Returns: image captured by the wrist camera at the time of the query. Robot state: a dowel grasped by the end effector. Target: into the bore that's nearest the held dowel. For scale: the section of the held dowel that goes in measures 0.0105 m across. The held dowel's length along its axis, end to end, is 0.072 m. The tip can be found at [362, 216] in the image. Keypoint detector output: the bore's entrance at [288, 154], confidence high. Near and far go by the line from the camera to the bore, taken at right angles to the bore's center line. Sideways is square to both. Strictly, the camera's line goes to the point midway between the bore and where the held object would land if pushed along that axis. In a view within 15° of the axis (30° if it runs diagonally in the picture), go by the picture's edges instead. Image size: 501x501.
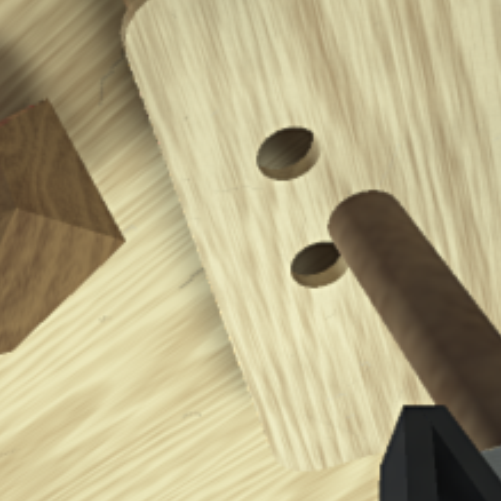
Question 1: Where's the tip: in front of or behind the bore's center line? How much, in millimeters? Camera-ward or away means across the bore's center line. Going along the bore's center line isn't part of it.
5 mm in front

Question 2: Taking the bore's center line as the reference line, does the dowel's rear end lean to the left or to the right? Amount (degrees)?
0°

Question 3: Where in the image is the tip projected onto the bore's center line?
[349, 251]

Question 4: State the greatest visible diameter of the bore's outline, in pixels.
67

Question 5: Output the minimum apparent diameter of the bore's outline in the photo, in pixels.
51

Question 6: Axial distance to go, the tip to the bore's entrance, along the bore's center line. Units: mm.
28 mm

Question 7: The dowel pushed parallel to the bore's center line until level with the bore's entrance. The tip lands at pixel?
[298, 122]

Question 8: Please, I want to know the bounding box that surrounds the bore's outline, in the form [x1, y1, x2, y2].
[256, 126, 321, 180]
